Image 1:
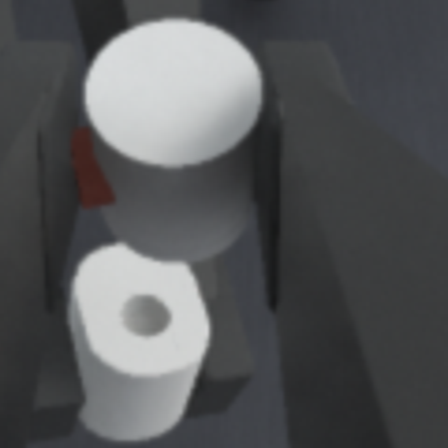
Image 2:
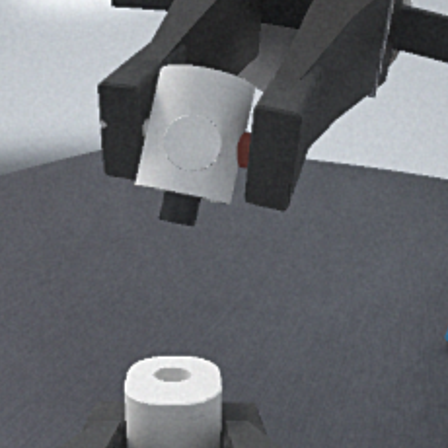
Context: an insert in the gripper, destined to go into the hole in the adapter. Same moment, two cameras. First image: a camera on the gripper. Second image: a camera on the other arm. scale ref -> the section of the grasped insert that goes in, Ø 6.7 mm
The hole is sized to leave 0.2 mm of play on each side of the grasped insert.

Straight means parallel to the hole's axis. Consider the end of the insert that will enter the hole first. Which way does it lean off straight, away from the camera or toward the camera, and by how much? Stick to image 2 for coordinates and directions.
Toward the camera, 7°
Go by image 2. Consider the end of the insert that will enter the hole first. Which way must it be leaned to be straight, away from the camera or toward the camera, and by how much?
Away from the camera, 7°
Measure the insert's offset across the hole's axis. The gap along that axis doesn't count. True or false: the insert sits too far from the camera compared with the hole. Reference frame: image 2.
True
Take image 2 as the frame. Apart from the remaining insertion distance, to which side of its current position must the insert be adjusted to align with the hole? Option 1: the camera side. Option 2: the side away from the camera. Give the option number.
1
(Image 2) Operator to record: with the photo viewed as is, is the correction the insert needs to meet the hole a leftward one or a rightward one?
Leftward
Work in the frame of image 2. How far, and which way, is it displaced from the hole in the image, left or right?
1 mm right
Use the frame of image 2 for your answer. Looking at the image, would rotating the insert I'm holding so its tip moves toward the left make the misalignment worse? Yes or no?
Yes
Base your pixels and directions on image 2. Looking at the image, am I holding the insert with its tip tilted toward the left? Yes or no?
Yes
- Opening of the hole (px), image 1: (145, 315)
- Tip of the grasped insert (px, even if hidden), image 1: (178, 217)
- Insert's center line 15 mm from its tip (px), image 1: (175, 153)
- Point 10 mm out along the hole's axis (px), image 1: (155, 276)
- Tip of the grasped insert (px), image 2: (176, 223)
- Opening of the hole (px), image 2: (172, 374)
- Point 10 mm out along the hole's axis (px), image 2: (172, 324)
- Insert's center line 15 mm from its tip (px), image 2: (194, 143)
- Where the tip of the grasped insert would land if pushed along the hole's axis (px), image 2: (177, 366)
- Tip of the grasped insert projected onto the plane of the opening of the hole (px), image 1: (145, 337)
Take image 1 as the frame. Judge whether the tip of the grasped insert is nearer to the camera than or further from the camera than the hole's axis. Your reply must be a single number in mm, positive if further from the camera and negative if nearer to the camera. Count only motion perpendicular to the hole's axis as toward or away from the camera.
-4
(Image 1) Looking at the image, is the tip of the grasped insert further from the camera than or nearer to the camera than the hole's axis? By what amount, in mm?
4 mm nearer
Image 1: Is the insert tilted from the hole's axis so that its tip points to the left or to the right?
Right
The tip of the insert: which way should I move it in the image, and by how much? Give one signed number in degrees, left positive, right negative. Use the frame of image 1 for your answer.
8°
